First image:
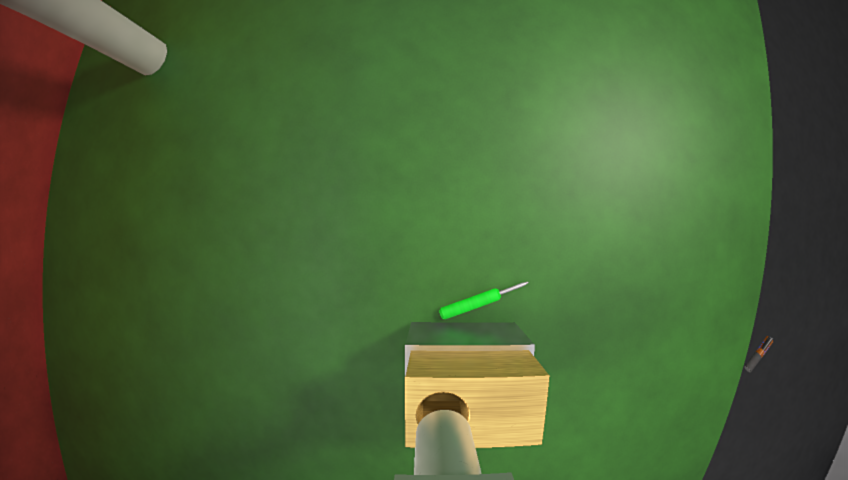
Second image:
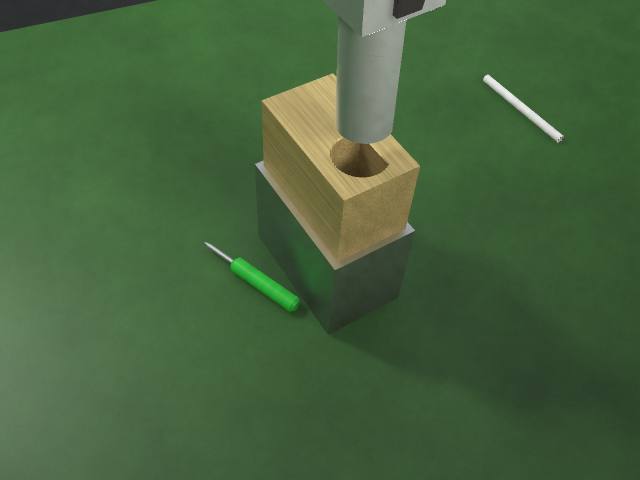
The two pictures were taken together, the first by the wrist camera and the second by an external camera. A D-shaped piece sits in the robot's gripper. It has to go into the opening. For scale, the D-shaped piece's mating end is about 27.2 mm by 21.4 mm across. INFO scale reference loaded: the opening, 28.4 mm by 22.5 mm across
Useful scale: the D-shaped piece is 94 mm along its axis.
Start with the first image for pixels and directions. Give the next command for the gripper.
It's lined up and straight, so guide it straight in.
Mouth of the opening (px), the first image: (442, 415)
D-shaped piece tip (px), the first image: (443, 434)
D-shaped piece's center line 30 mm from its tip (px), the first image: (446, 465)
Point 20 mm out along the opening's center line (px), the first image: (443, 433)
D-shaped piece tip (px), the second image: (364, 122)
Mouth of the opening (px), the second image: (360, 154)
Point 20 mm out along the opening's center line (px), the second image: (364, 124)
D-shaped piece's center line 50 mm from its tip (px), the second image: (372, 30)
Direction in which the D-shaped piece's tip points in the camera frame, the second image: [0.00, 0.61, 0.79]
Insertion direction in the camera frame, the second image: [-0.03, 0.60, 0.80]
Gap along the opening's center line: 21 mm
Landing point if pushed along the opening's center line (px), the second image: (360, 154)
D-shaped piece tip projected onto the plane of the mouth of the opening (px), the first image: (442, 415)
